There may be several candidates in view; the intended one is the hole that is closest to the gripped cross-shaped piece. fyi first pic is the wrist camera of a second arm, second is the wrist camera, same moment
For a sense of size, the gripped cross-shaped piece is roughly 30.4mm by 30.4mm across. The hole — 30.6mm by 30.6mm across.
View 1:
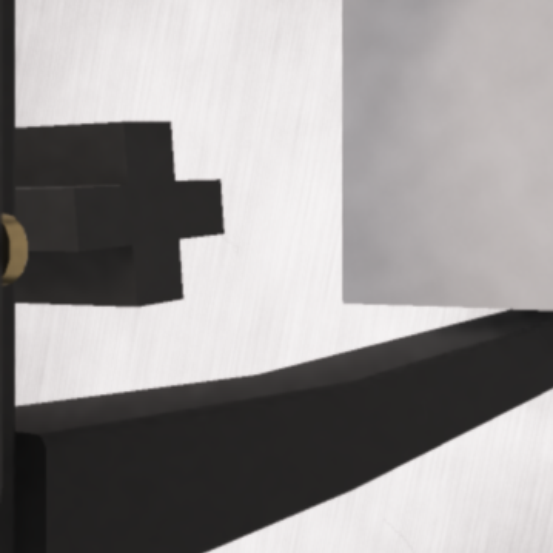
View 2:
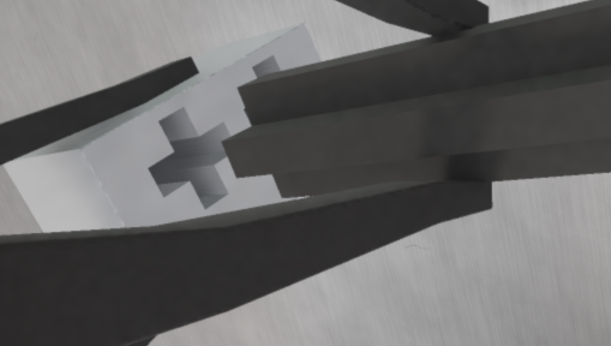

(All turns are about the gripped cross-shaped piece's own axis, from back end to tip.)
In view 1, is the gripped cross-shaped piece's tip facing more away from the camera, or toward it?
toward
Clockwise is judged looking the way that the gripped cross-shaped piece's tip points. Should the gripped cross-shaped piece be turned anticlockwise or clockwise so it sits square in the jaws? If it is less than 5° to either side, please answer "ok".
clockwise
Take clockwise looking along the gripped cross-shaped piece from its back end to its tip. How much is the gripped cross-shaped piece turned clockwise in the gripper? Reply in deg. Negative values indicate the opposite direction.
-24
